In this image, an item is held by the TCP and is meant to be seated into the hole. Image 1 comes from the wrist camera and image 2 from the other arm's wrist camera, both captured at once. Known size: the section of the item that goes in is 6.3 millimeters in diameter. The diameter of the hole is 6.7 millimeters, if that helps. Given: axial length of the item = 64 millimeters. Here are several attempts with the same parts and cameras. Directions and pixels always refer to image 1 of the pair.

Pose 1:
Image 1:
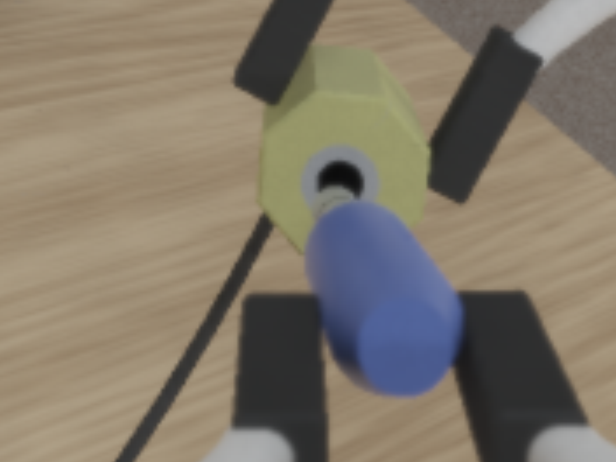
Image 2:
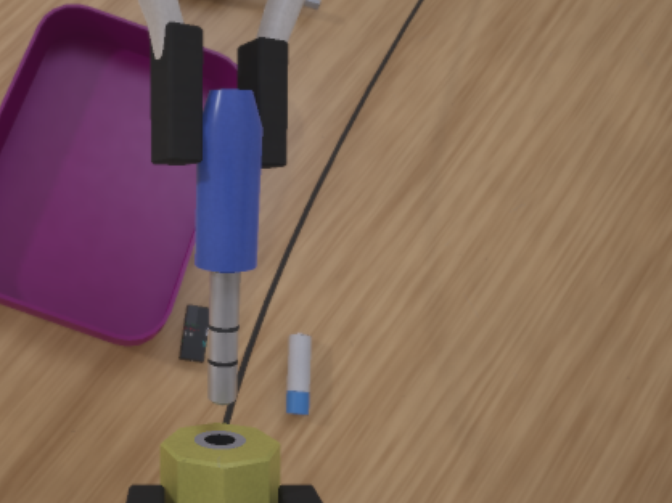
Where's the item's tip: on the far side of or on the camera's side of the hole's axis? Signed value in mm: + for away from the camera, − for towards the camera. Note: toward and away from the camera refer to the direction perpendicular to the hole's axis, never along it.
0.8
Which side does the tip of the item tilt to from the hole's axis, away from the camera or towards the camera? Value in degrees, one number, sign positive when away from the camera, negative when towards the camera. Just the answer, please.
8.3
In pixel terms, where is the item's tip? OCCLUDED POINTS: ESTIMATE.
(334, 209)

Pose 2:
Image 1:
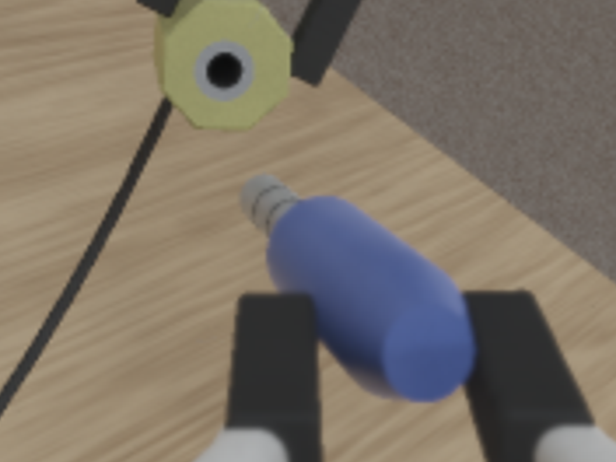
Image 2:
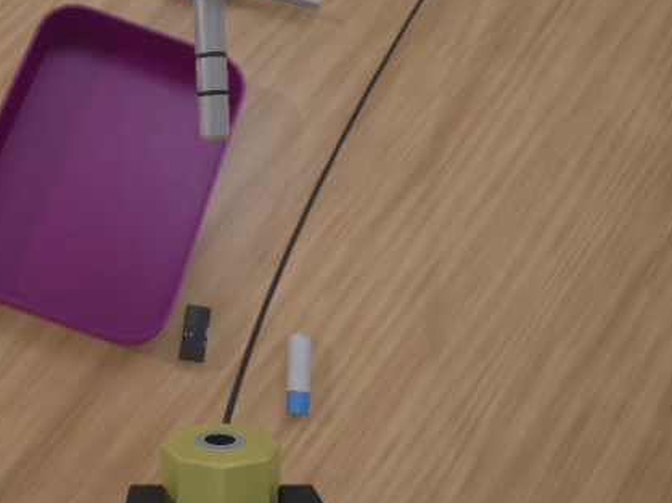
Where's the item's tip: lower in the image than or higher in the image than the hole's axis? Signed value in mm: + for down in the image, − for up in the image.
3.3
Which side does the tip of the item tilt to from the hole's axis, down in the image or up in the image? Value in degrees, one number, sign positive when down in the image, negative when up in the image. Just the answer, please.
5.2
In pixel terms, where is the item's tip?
(261, 196)

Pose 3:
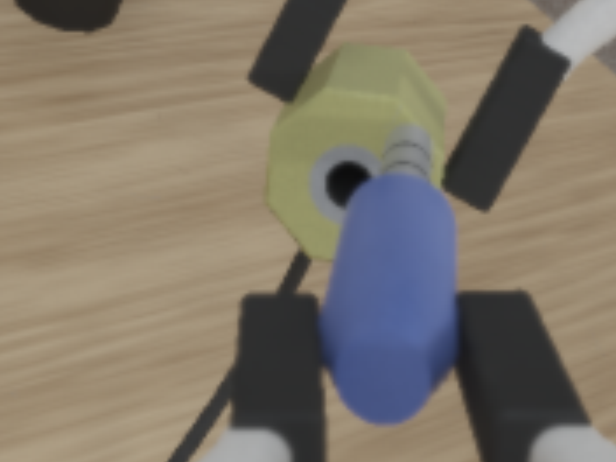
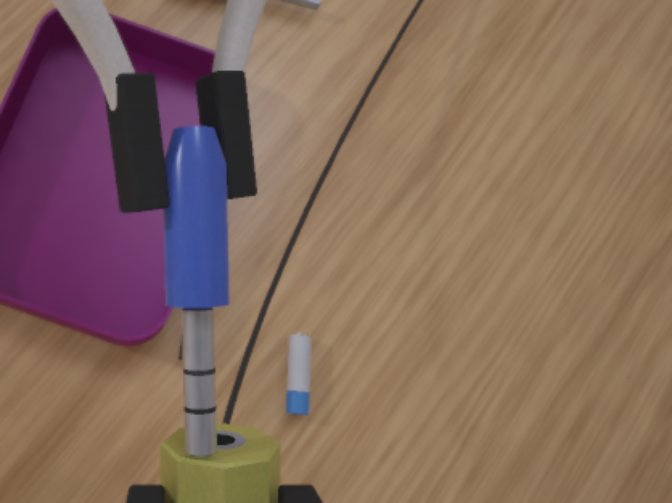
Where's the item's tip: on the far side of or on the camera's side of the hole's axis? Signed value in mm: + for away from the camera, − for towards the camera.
-7.3
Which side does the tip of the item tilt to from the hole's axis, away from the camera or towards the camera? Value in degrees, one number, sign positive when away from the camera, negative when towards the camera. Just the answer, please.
-2.0
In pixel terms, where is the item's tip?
(409, 144)
